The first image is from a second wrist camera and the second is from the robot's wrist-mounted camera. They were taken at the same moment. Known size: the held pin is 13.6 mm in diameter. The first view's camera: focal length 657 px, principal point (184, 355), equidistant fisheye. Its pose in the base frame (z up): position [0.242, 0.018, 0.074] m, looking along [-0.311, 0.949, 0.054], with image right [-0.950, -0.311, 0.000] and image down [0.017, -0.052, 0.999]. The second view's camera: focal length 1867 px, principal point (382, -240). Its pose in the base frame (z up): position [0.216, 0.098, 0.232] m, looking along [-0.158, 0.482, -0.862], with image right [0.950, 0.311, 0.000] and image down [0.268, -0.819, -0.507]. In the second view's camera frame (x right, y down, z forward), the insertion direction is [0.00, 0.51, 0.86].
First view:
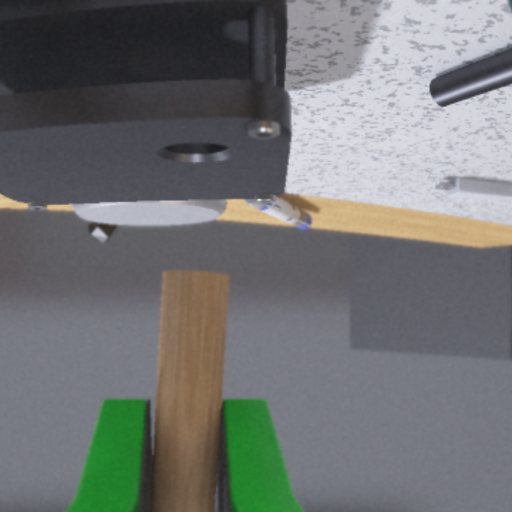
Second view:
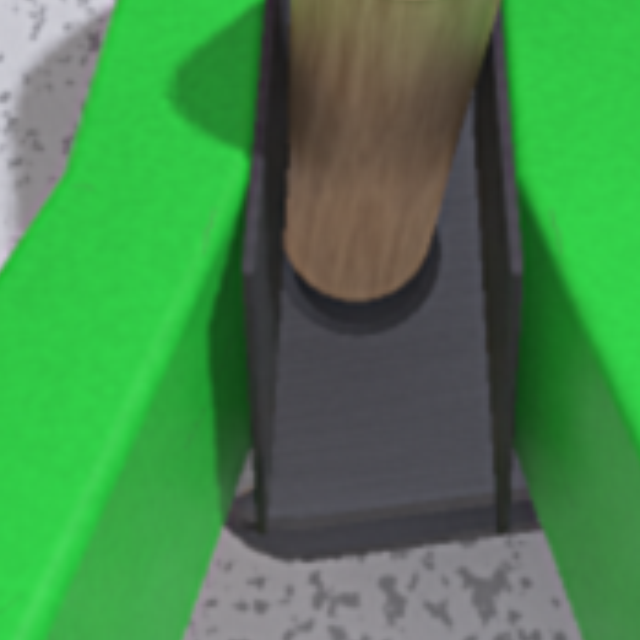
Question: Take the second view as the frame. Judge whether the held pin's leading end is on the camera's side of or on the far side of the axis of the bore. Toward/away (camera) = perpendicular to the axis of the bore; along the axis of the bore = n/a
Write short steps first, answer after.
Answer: The second view: tip at (356, 224), bore at (358, 252)
The first view: tip at (196, 273), bore at (196, 153)
Let g be the gap along the axis, d the offset away from the second view's camera, and s the offset to the right in the second view
s ≈ -0.1 mm
In the second view it looks 2.4 mm out along the axis: 0.27 g + 0.96 d = 2.4
In the first view it looks 24.6 mm out along the axis: 0.97 g + 0.25 d + 0.01 s = 24.6
Solving: g = 26.6 mm, d = -5.0 mm
=> Camera's side
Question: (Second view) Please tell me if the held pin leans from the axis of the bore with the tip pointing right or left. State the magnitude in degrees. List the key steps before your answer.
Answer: Tip at (356, 224)
50 mm back along its center line: (390, 15)
If it were straight, that would be at (347, 8)
The difference has a component of 42.7 px right
At about 14.75 px/mm, that's 42.7 / 14.75 = 2.9 mm
Its rear end leans asin(2.9 / 50) = 3° that way, so its tip points left
=> Left, 3°
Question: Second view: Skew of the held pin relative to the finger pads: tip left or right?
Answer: Left
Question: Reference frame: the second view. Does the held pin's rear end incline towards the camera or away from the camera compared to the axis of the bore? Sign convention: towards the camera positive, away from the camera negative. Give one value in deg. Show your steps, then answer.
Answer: If it were straight, the held pin would be seen about 17° from end-on
It's seen about 16° from end-on
Its rear end leans 17 - 16 = 1° towards the camera, so its tip points away from the camera
=> +1
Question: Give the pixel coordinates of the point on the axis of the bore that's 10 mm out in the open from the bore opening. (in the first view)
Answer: (196, 198)
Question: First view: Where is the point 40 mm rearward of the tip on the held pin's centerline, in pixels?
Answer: (185, 466)
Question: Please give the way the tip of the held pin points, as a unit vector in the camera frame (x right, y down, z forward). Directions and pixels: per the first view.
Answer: [0.06, -1.00, -0.05]
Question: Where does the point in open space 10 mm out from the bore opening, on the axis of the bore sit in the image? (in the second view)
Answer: (357, 224)
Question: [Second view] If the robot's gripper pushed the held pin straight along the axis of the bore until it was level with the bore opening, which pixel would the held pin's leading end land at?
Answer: (359, 300)
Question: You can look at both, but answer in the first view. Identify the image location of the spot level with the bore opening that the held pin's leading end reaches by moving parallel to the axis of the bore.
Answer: (196, 147)
